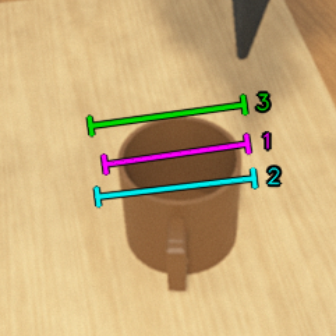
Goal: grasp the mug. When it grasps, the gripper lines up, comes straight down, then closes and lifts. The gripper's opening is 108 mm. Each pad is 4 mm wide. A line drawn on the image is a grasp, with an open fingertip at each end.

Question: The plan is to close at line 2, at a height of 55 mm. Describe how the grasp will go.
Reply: It's held firmly, and lifts cleanly.
